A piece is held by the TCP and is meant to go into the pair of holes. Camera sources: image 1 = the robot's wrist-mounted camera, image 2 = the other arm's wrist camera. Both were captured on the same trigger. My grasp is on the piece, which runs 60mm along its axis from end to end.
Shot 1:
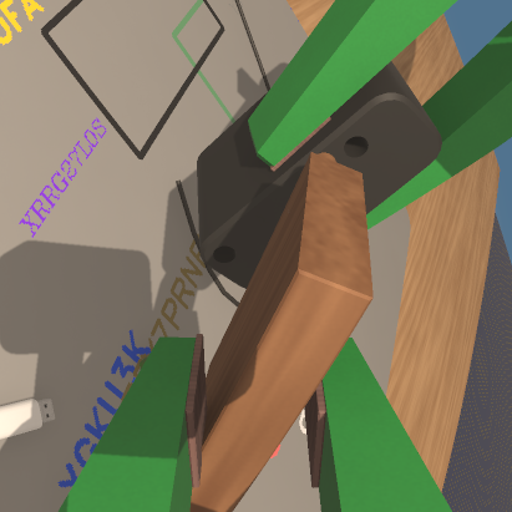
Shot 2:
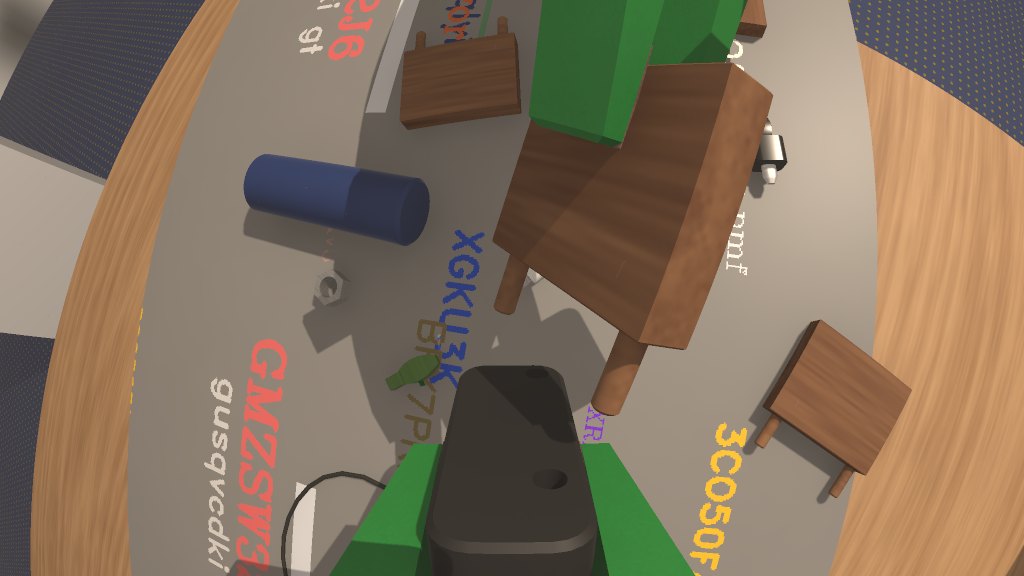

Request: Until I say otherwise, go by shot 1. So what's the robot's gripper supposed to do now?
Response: Swing the piece's rear end 10° right and 15° farther from the camera, pivoting on its leading end. Twist it 24° clockwise, as seen from its rear end. Move the piece 2.9 mm right and 1.4 mm closer to the camera. Then slide it straight in.

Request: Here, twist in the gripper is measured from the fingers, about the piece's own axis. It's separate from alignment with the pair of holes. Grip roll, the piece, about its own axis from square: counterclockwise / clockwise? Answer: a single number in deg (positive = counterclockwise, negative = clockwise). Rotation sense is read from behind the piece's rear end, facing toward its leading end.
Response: -21
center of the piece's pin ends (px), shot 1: (284, 245)
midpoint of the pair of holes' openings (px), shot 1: (287, 203)
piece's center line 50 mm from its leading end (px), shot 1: (260, 384)
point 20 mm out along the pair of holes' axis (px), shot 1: (299, 256)
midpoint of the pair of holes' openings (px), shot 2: (542, 416)
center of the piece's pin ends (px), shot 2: (544, 352)
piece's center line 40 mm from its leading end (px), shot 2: (607, 170)
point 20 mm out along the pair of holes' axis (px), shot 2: (544, 328)
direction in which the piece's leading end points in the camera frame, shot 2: [-0.30, 0.93, 0.22]
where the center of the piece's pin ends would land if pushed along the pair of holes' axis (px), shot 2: (543, 409)
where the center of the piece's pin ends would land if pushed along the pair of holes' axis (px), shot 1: (277, 210)

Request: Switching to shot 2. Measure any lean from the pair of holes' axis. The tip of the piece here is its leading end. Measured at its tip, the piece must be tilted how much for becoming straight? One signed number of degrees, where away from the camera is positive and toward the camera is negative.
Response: +2°
